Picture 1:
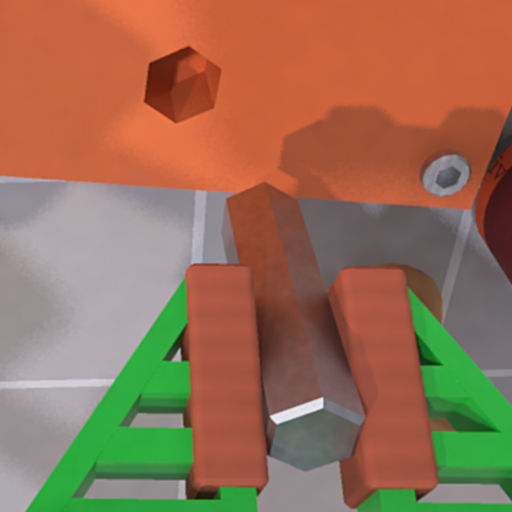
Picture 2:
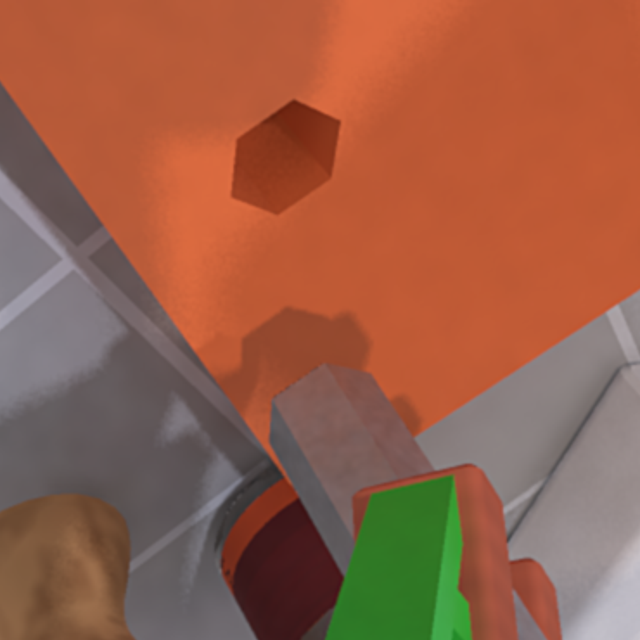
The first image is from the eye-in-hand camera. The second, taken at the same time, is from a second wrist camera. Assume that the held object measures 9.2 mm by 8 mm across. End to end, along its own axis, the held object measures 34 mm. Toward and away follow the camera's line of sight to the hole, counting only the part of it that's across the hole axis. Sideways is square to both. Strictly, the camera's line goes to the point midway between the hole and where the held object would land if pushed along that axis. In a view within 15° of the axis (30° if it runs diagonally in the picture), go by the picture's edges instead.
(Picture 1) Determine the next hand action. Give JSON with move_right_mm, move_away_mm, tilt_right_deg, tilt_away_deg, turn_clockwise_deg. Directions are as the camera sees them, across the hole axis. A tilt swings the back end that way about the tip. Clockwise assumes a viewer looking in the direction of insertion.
{"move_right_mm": -4.7, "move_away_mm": -10.8, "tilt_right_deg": 1, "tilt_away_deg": -2, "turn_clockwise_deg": 4}
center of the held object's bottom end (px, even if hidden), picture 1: [258, 213]
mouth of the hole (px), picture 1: [182, 85]
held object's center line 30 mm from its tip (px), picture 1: [306, 409]
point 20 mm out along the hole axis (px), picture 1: [200, 168]
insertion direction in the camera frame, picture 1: [-0.03, -0.60, 0.80]
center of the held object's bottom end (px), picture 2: [316, 403]
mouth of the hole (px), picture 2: [285, 159]
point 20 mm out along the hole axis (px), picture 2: [413, 321]
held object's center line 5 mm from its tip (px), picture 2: [344, 448]
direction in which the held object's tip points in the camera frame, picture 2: [-0.36, -0.73, 0.58]
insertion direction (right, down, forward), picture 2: [-0.39, -0.72, 0.57]
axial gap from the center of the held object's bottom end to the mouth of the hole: 14 mm
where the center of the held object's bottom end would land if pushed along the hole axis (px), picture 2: [238, 288]
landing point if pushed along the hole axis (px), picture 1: [240, 151]
